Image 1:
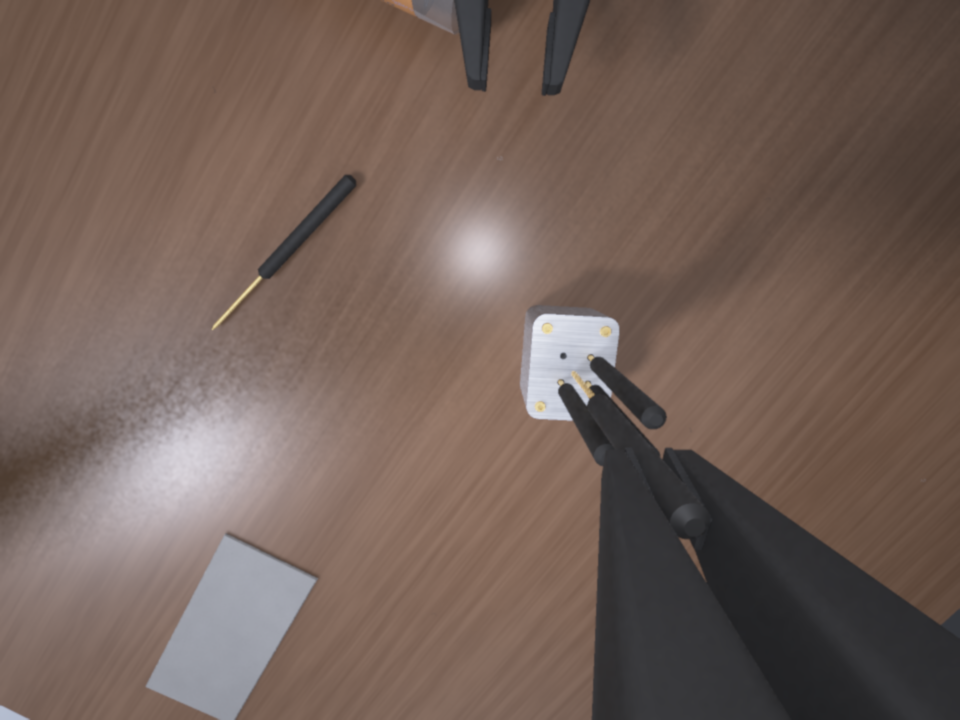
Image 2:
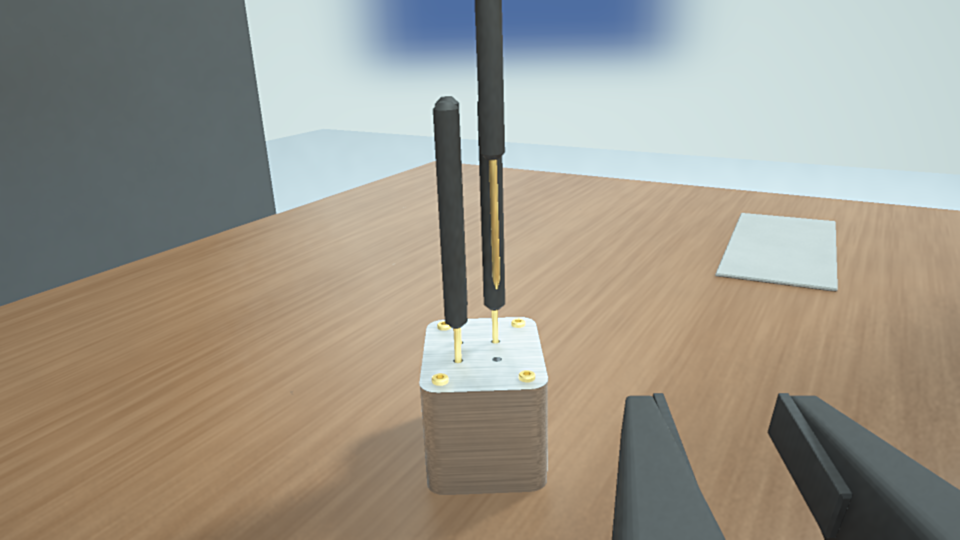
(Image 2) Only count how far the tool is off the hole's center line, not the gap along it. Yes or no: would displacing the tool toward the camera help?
Yes
